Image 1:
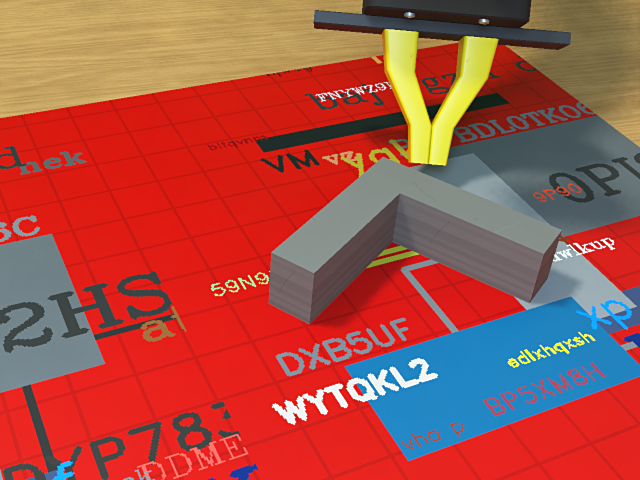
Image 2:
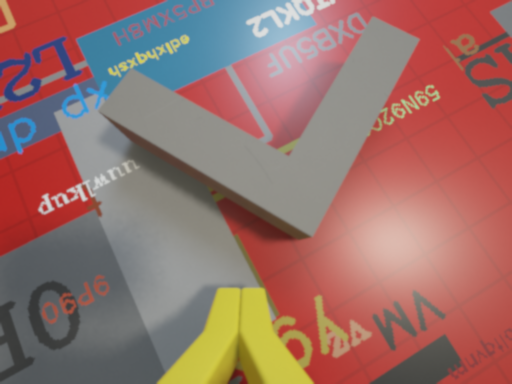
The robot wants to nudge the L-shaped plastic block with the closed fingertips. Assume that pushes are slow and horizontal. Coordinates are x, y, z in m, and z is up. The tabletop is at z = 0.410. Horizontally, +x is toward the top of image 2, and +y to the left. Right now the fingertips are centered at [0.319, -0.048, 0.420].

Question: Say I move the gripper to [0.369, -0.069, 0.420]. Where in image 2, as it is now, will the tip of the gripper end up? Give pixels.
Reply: [293, 172]

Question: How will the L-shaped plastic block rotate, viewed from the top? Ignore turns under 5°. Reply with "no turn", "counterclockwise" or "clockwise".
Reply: counterclockwise
